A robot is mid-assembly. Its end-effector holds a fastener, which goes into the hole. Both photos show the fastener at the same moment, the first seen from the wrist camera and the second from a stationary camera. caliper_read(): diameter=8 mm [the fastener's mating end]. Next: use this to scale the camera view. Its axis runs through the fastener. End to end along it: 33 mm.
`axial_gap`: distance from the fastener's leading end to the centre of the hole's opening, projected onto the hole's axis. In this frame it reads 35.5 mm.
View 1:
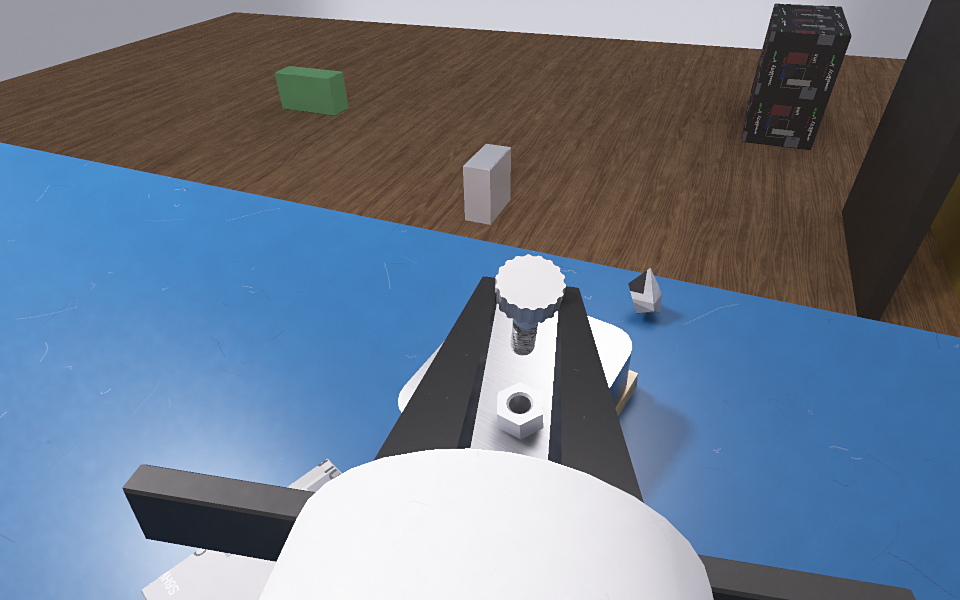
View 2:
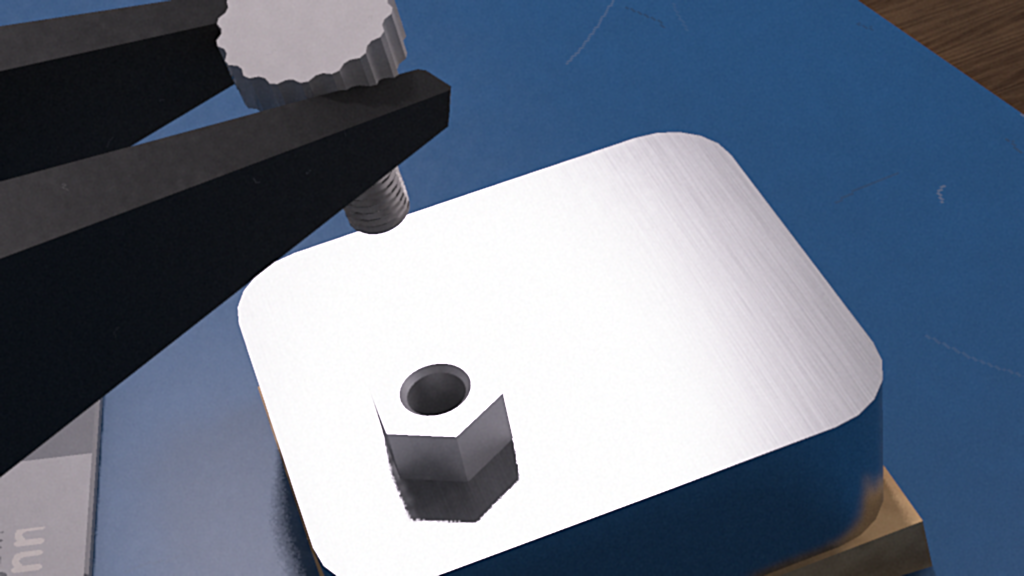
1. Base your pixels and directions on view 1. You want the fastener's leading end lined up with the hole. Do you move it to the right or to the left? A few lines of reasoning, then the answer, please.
Tip at (522, 345), hole at (519, 403)
Gap along the axis ≈ 35.5 mm
Pushed straight in, it lands at (526, 410)
Its miss has a component of 6.1 px to the right
Scale that way ≈ 2.74 px/mm
Offset = 6.1 / 2.74 = 2.2 mm
Answer: left
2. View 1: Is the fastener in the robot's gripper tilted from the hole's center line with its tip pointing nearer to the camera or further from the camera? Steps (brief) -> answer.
If it were straight, the fastener would be seen about 41° from end-on
It's seen about 32° from end-on
Its tail end leans 41 - 32 = 9° nearer to the camera, so its tip points further from the camera
Answer: further
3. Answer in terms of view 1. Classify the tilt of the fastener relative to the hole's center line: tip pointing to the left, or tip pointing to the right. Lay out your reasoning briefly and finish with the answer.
Tip at (522, 345)
30 mm back along its center line: (529, 288)
If it were straight, that would be at (518, 275)
The difference has a component of 10.3 px to the right
At about 3.58 px/mm, that's 10.3 / 3.58 = 2.9 mm
Its tail end leans asin(2.9 / 30) = 6° that way, so its tip points to the left
Answer: left
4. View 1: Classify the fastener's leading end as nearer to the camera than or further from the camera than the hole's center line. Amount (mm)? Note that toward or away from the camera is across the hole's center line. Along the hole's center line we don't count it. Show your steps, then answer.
View 1: tip at (522, 345), hole at (519, 403)
View 2: tip at (379, 210), hole at (435, 389)
Let g be the gap along the axis, d the offset away from view 1's camera, and s the offset to the right in view 1
s ≈ 2.2 mm
In view 1 it looks 18.0 mm out along the axis: 0.58 g + 0.81 d - 0.01 s = 18.0
In view 2 it looks -1.0 mm across the axis (right is positive): 0.77 d + 0.64 s = -1.0
Solving: g = 35.4 mm, d = -3.1 mm
Answer: nearer, 3.1 mm
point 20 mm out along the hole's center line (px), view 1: (517, 368)
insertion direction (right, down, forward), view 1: [0.10, 0.71, 0.70]
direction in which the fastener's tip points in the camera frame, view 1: [0.01, 0.58, 0.81]
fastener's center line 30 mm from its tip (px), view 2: (312, 38)
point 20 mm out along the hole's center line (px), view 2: (406, 282)
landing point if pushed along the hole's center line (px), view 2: (432, 410)
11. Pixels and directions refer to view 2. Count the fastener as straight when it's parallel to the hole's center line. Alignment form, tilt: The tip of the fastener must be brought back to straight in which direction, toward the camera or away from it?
The tip must be brought back 11° toward the camera.
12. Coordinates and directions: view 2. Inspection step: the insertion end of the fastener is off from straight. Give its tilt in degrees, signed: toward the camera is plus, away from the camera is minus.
-11°
